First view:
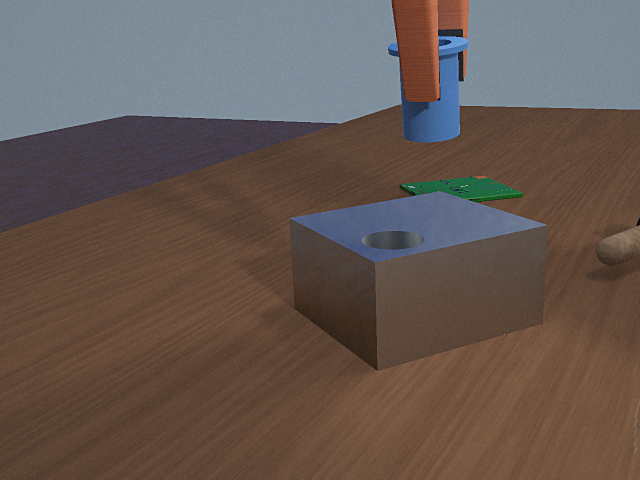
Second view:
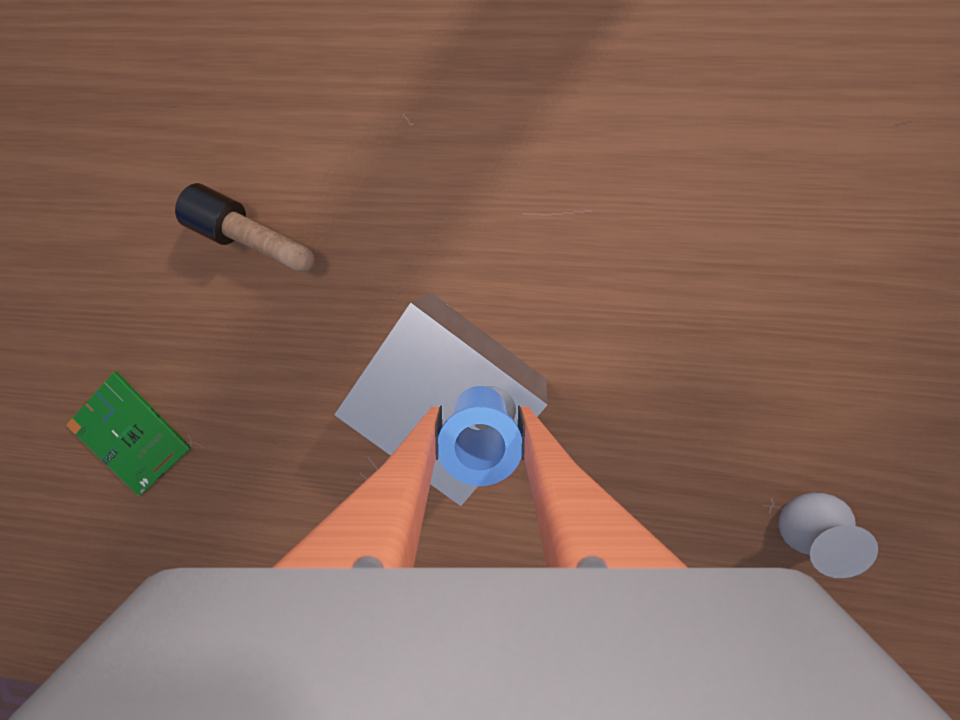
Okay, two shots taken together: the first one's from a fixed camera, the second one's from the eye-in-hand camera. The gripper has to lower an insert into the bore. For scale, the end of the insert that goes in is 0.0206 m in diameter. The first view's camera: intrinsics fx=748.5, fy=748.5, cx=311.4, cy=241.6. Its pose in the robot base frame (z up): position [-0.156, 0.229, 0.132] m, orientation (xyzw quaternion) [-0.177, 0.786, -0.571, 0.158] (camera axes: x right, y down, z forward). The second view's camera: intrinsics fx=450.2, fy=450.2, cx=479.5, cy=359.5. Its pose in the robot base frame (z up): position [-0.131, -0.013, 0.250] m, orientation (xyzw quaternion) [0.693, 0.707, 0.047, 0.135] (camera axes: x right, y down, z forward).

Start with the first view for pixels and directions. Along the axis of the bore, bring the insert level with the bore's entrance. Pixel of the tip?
(431, 243)
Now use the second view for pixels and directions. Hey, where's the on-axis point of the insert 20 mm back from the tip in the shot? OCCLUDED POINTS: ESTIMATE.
(480, 431)
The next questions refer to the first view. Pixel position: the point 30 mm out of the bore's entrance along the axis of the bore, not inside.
(391, 164)
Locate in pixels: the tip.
(431, 134)
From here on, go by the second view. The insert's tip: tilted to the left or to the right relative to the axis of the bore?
left
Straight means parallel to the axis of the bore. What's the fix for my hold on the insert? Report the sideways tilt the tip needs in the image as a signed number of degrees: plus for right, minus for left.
6.9°
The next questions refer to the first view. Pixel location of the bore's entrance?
(392, 239)
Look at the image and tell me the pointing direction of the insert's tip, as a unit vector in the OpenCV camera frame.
[0.10, 0.91, 0.40]
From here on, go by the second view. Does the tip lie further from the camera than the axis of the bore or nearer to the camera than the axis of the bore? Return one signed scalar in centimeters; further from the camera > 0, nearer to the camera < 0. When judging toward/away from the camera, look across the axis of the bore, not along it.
-1.50
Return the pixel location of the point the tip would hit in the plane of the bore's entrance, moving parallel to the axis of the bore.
(490, 379)
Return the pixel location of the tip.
(480, 410)
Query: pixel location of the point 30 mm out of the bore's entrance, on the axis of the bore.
(483, 434)
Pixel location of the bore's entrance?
(491, 409)
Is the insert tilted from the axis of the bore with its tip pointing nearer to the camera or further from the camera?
further
